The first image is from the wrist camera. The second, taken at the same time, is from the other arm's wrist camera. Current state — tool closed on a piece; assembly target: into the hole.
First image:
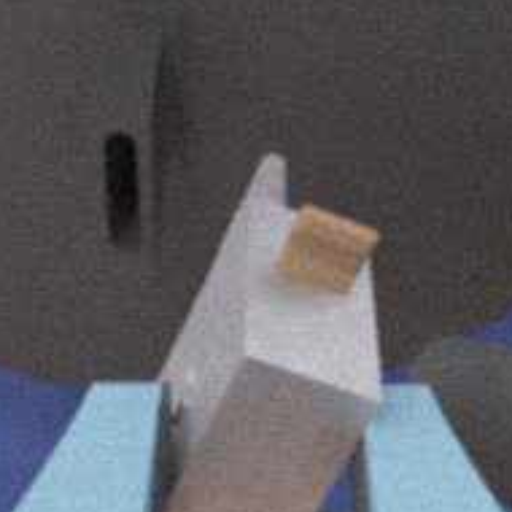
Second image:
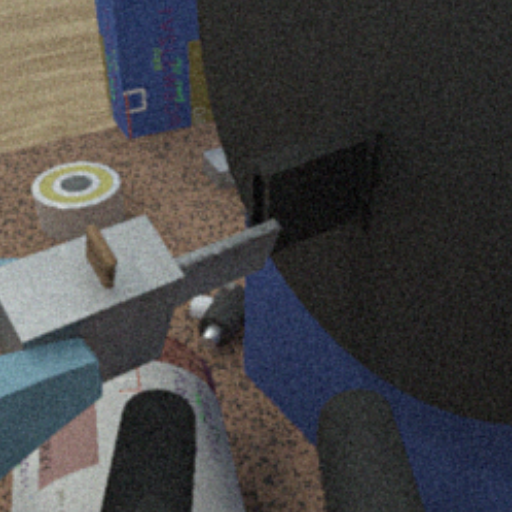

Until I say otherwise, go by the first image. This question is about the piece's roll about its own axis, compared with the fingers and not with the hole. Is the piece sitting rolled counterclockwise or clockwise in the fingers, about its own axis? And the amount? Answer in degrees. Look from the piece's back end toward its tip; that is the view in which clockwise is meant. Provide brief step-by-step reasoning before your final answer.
Across its tip, its midline runs from (242, 202) to (261, 209)
Square in the fingers, that would run from (241, 206) to (262, 206)
So it's rolled about 23° clockwise
Answer: Clockwise, 23°
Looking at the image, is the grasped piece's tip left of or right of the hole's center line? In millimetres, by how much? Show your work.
Tip at (251, 206), hole at (122, 193)
Gap along the axis ≈ 7.9 mm
Pushed straight in, it lands at (252, 167)
Its miss has a component of 127.1 px right
Scale that way ≈ 9.57 px/mm
Offset = 127.1 / 9.57 = 13.3 mm
Answer: Right, 13.3 mm
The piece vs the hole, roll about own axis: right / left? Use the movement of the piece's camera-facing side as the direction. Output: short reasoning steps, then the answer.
Across its tip, its midline runs from (242, 202) to (261, 209)
Matched to the hole, that would run from (241, 206) to (262, 206)
So it's rolled about 23° right
Answer: Right
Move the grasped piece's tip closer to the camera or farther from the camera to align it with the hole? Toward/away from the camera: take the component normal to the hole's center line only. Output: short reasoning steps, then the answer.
The first image: tip at (251, 206), hole at (122, 193)
The second image: tip at (268, 245), hole at (258, 209)
Let g be the gap along the axis, d the offset away from the first image's camera, and s the offset to the right in the first image
s ≈ 13.3 mm
In the first image it looks -0.9 mm out along the axis: 0.5 g + 0.86 d - 0.07 s = -0.9
In the second image it looks 0.4 mm out along the axis: 0.86 g + 0.35 d - 0.36 s = 0.4
Solving: g = 7.9 mm, d = -4.5 mm
Answer: Farther
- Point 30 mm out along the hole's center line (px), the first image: (97, 360)
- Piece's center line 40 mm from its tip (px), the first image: (247, 461)
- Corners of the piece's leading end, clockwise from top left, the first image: (266, 152), (285, 160), (238, 257), (219, 250)
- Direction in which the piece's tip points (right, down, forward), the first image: [0.00, -0.62, 0.78]
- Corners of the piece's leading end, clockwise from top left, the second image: (274, 218), (281, 228), (262, 270), (255, 260)
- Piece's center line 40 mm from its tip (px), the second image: (40, 339)
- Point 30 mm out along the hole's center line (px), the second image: (112, 265)
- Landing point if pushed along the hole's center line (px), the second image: (305, 229)
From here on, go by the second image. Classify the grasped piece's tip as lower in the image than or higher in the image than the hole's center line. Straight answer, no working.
Lower
